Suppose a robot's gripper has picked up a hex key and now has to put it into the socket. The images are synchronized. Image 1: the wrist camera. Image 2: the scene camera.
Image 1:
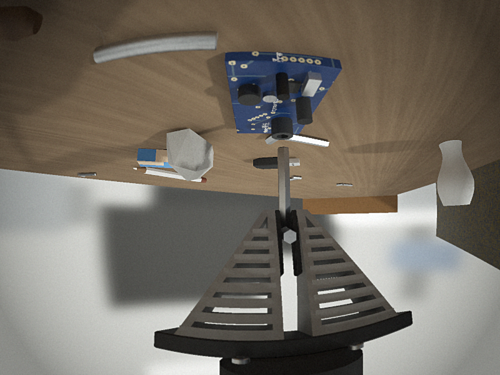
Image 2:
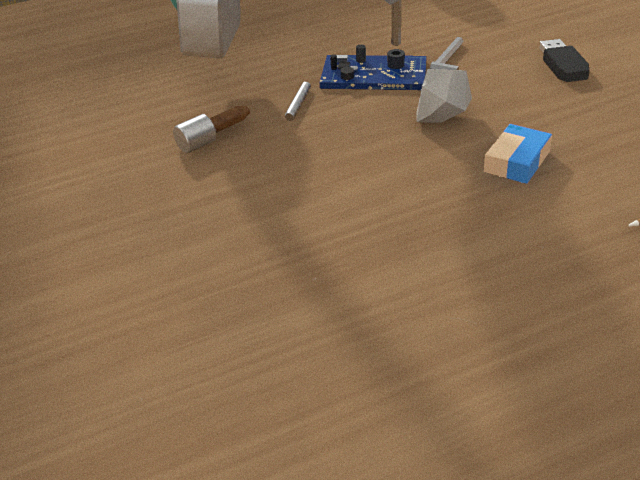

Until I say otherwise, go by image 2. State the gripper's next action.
It's lined up and straight, so guide it straight in.
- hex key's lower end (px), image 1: [282, 148]
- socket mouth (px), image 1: [282, 136]
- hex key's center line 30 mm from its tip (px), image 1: [284, 217]
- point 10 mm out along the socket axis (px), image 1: [283, 158]
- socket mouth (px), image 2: [396, 53]
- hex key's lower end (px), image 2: [396, 44]
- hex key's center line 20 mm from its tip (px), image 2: [396, 9]
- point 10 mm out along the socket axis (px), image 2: [396, 36]
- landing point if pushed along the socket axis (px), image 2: [396, 53]
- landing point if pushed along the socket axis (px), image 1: [282, 136]
